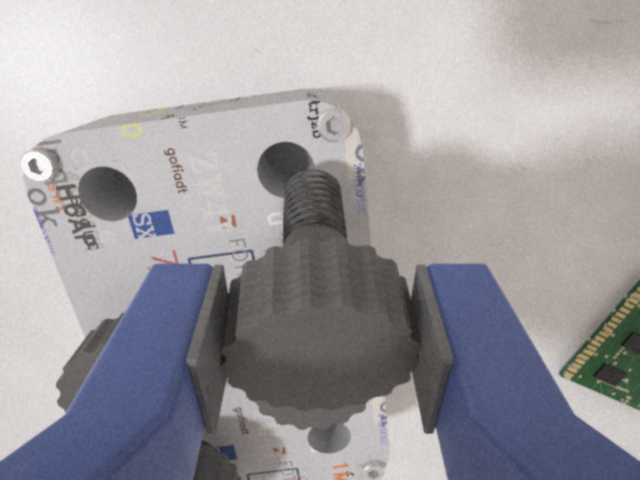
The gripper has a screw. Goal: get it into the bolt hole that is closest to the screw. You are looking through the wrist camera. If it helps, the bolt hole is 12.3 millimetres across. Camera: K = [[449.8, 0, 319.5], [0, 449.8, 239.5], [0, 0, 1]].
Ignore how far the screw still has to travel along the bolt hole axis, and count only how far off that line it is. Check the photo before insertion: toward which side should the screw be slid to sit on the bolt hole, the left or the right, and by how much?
The left, 5.6 mm
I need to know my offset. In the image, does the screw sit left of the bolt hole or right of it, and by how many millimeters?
Right of it, 5.6 mm
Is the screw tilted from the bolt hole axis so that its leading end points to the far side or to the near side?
near side
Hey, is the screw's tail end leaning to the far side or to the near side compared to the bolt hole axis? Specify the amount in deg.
far side, 22 degrees
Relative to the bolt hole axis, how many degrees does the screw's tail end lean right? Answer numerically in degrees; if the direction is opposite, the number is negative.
+1
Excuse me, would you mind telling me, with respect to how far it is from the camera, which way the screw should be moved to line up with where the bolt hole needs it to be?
Nearer the camera
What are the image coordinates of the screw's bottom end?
[312, 191]
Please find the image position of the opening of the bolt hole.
[286, 170]
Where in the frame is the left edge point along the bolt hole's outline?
[257, 169]
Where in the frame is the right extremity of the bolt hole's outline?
[314, 171]
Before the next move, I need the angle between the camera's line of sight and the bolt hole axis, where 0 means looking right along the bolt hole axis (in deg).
15 degrees
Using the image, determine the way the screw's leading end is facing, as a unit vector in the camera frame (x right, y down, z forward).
[-0.05, -0.71, 0.71]
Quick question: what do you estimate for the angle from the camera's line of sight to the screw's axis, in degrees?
39 degrees
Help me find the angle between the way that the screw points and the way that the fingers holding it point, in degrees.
9 degrees
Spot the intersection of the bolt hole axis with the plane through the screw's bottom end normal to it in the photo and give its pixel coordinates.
[285, 177]
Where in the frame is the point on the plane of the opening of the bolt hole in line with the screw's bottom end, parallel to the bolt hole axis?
[311, 184]
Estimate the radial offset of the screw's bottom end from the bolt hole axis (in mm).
6.3 mm
